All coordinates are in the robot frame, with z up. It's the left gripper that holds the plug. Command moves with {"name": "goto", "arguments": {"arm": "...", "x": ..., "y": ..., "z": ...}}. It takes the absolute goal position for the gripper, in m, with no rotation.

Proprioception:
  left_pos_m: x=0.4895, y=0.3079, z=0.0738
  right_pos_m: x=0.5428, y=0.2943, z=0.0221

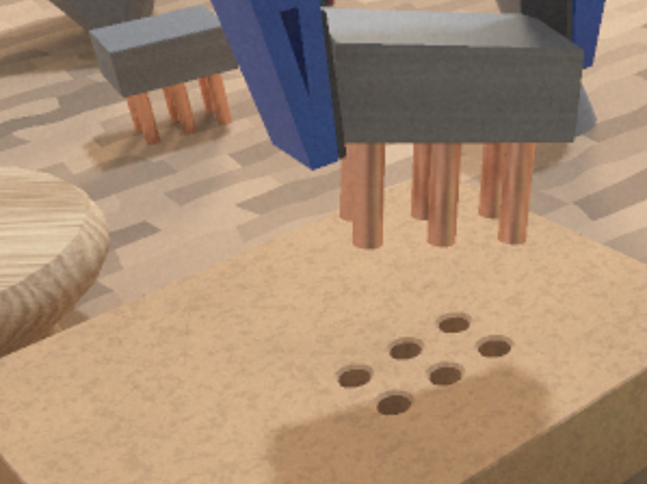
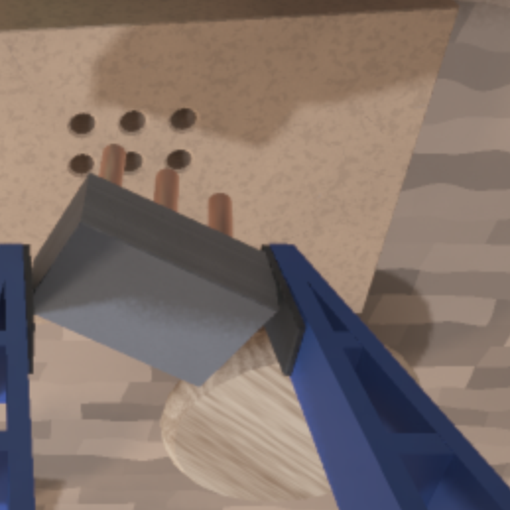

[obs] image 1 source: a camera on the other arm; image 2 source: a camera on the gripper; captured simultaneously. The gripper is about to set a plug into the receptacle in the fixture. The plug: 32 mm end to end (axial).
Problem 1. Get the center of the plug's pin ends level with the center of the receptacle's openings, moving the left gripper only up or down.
{"name": "goto", "arguments": {"arm": "left", "x": 0.4895, "y": 0.3079, "z": 0.0436}}
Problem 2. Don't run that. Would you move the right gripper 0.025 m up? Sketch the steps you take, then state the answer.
Now at x=0.5428, y=0.2943, z=0.0221
Move by x=0.0000, y=0.0000, z=0.0250
x: 0.5428 + 0.0000 = 0.5428
y: 0.2943 + 0.0000 = 0.2943
z: 0.0221 + 0.0250 = 0.0471
Answer: {"name": "goto", "arguments": {"arm": "right", "x": 0.5428, "y": 0.2943, "z": 0.0471}}
